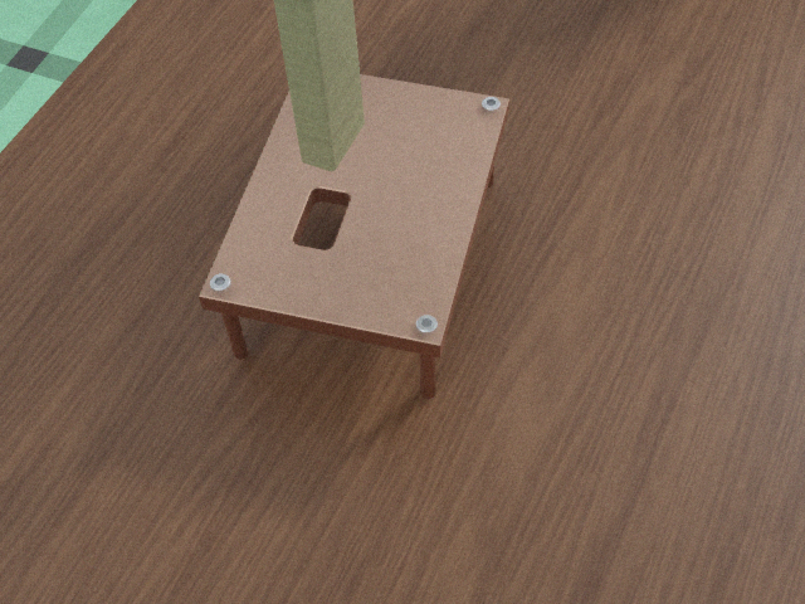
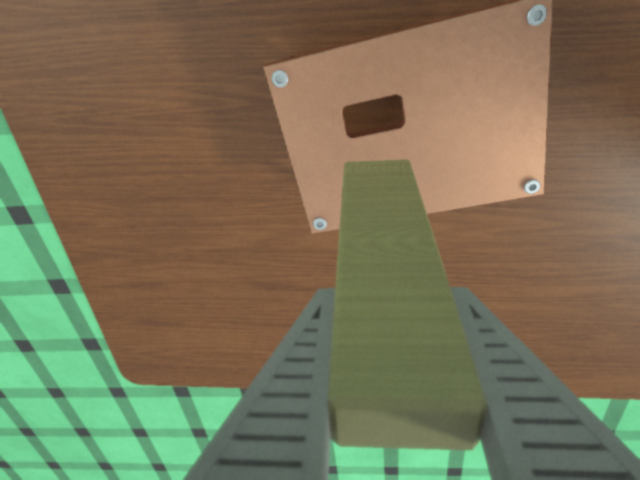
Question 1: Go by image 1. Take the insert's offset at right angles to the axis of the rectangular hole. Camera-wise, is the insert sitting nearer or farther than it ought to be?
nearer
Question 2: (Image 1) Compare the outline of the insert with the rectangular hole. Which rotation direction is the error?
Clockwise
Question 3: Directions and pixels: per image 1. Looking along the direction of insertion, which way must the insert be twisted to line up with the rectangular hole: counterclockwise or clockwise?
counterclockwise
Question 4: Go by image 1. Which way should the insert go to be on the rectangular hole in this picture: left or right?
left
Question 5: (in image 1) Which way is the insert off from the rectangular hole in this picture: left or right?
right
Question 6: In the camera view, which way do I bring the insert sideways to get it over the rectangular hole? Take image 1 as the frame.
To the left
